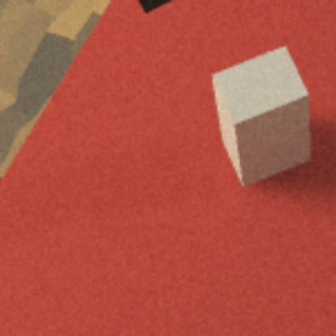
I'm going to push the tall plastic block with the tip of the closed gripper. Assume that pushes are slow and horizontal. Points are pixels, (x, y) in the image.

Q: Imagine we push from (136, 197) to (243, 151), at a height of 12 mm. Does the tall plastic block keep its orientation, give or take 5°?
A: Yes.

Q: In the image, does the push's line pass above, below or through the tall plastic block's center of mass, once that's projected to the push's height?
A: Through it
